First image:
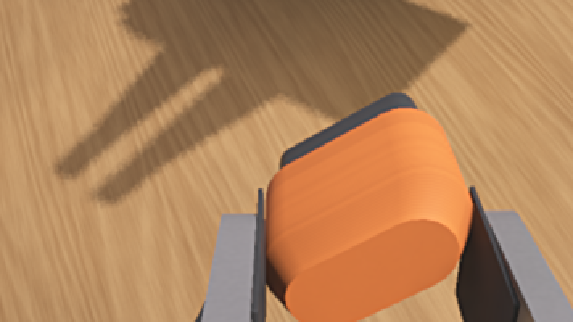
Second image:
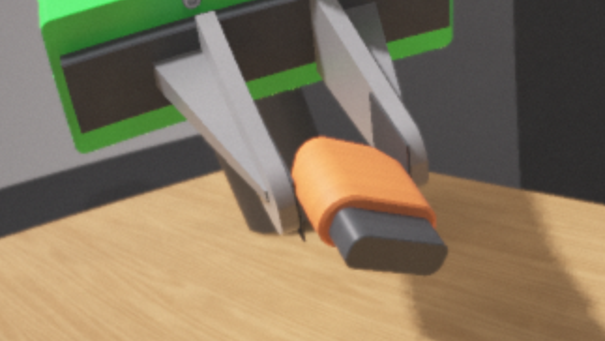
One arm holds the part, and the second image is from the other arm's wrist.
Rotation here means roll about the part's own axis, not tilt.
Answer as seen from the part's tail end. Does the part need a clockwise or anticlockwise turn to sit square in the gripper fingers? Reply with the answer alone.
clockwise
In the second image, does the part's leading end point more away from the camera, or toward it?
toward
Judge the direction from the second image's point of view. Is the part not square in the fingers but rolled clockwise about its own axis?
yes
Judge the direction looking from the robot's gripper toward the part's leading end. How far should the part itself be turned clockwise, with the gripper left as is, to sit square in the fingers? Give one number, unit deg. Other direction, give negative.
31.1
